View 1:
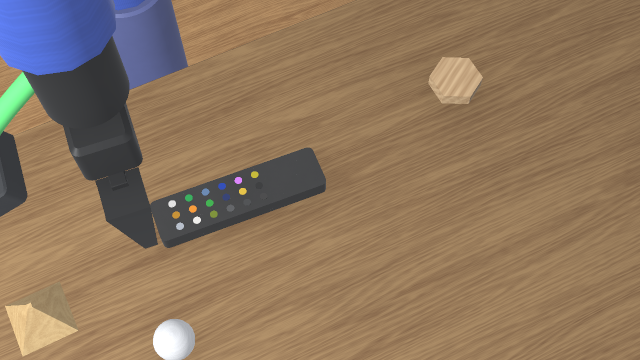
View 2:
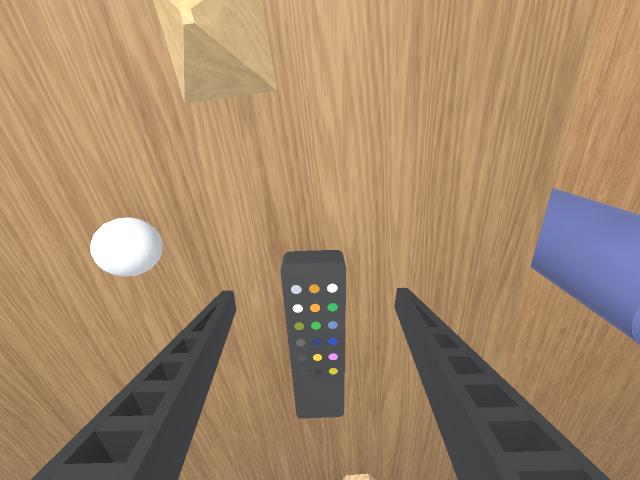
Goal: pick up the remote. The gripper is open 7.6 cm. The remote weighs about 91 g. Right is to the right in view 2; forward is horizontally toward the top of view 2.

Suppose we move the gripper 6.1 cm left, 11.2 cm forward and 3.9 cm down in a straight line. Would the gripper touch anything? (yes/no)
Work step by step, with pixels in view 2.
Path of the gripper's tip: (315, 298) to (167, 27)
Height above the table: 6.1 cm to 2.2 cm
Nothing is in the way.
Answer: no
